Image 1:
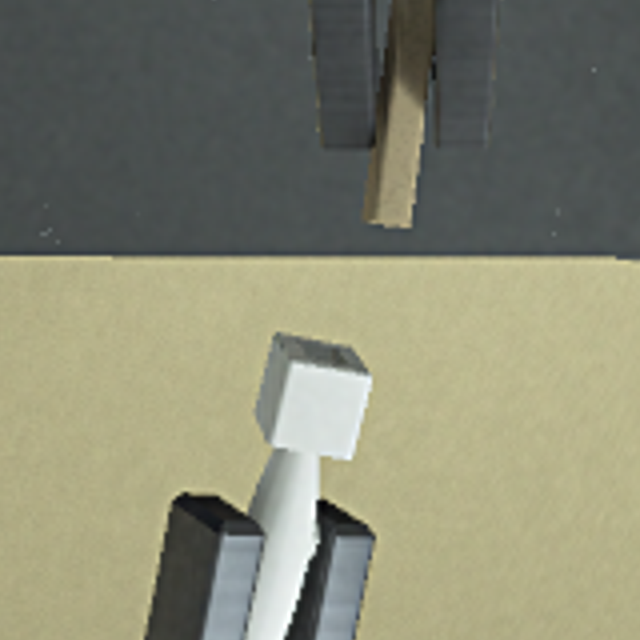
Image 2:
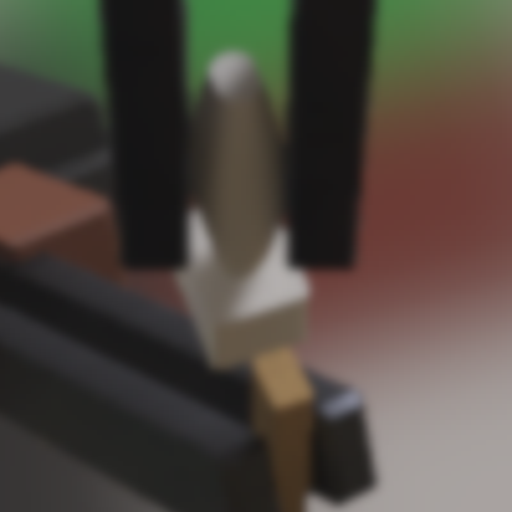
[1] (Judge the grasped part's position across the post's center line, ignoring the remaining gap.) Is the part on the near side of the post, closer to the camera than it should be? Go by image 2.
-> Yes
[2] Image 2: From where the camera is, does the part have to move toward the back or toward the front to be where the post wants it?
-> back
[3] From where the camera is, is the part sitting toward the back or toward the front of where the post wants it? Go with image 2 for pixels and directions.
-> front
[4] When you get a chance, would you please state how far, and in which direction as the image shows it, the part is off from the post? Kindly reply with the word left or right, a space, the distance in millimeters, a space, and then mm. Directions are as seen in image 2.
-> left 4 mm
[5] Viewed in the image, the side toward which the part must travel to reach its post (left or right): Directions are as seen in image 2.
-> Right
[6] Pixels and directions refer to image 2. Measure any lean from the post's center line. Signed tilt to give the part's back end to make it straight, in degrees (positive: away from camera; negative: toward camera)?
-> +11°
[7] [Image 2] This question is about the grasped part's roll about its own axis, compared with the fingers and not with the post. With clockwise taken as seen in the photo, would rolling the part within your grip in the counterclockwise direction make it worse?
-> Yes
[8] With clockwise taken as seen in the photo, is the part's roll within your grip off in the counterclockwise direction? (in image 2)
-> Yes
